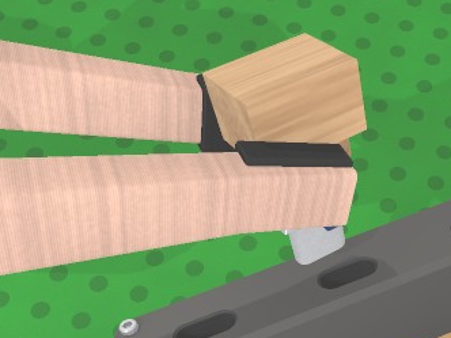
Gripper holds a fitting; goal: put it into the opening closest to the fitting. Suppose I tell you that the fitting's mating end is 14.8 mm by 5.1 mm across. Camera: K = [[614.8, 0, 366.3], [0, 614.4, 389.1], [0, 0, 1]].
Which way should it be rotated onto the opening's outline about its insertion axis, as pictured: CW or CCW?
CW
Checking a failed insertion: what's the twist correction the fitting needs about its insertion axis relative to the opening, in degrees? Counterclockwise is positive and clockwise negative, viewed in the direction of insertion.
-10°
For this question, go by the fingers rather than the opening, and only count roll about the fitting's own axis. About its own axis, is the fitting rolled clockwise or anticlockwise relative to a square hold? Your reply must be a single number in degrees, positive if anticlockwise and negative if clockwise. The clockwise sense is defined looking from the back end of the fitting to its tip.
10
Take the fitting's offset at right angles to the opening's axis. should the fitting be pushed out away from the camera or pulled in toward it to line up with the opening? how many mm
pushed out away from the camera, 2 mm
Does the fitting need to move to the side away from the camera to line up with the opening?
Yes
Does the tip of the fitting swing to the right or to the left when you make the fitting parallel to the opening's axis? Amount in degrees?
Left, 1°
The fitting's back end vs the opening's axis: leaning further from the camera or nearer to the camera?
Further
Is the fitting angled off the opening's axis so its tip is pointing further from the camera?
No
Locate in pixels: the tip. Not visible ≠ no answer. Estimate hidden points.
(321, 251)
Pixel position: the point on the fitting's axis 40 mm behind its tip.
(286, 103)
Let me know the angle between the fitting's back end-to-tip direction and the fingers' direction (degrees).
69°
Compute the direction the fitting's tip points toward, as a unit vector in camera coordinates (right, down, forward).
[0.13, 0.64, 0.75]
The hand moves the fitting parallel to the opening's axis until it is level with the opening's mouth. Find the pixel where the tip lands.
(327, 280)
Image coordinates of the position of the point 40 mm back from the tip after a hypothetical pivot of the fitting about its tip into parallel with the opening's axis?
(289, 107)
